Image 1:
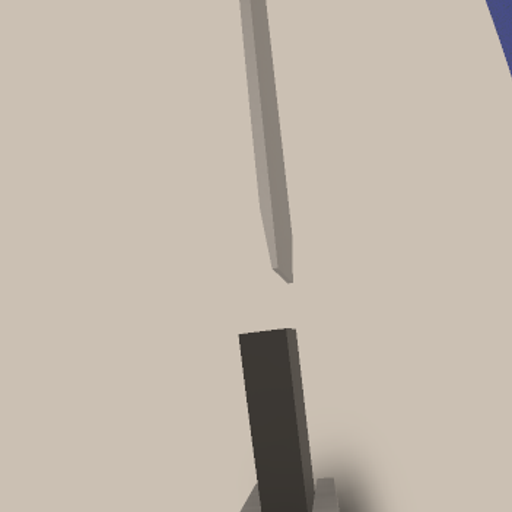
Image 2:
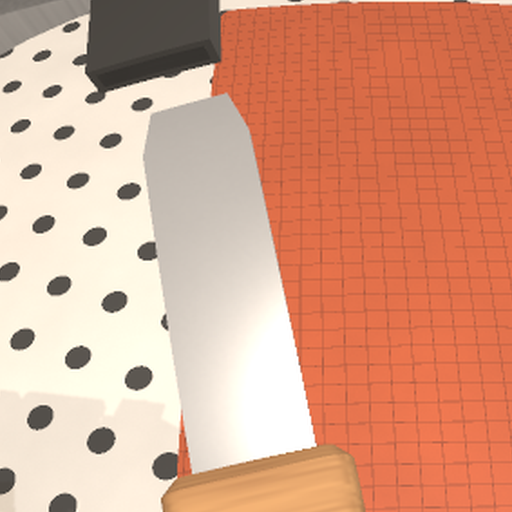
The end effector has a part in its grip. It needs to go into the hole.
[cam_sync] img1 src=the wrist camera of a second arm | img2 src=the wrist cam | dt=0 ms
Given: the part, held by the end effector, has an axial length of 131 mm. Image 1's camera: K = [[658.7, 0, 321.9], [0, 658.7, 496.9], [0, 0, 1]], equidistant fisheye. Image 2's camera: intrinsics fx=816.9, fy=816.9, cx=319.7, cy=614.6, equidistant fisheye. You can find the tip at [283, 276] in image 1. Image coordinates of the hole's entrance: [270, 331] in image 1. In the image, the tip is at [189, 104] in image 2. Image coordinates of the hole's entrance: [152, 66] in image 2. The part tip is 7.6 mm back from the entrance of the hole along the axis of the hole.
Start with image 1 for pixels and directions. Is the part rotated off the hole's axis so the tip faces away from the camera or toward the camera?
toward
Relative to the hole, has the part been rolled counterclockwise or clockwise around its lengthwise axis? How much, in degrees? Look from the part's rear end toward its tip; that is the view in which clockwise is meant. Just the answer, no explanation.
clockwise, 5.6°
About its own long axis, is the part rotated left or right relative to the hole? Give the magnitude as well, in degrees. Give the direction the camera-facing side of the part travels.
left, 5.6°
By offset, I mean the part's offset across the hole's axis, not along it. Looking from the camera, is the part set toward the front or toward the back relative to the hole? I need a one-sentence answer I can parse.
It is set toward the back.
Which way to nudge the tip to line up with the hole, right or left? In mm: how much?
left, 2.6 mm
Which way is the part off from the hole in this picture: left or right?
right
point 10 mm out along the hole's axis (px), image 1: [261, 258]
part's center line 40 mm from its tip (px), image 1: [257, 38]
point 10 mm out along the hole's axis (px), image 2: [152, 116]
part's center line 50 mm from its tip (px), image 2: [245, 416]
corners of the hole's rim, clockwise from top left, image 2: [96, 75], [204, 45], [211, 59], [104, 87]
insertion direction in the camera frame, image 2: [-0.08, -1.00, 0.04]
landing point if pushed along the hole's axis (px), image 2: [189, 66]
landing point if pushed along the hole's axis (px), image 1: [289, 329]
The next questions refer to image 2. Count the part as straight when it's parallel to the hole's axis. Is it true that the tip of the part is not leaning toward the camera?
Yes
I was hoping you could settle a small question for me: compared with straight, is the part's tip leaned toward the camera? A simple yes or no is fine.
No
